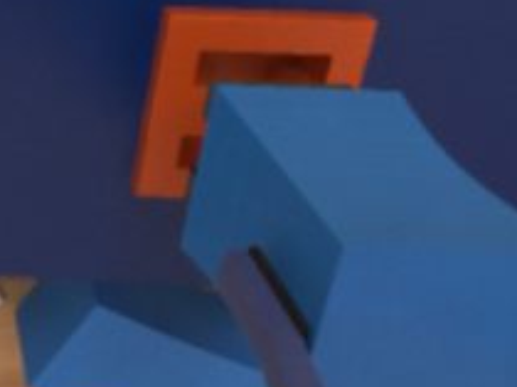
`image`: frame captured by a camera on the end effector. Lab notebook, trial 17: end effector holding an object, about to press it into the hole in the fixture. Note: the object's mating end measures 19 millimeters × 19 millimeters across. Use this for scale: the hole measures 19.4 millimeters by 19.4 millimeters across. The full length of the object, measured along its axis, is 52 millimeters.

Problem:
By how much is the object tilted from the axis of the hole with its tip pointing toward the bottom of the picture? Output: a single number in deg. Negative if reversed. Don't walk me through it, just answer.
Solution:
0
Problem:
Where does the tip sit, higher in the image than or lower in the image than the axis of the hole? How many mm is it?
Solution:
0.4 mm higher
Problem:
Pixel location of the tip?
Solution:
[261, 142]
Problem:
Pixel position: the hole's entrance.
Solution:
[252, 113]
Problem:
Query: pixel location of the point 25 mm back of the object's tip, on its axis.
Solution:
[328, 226]
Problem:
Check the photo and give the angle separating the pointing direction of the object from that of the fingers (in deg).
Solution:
0
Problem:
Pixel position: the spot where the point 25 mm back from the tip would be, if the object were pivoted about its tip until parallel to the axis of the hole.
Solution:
[327, 227]
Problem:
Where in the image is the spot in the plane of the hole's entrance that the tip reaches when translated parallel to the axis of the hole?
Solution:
[236, 110]
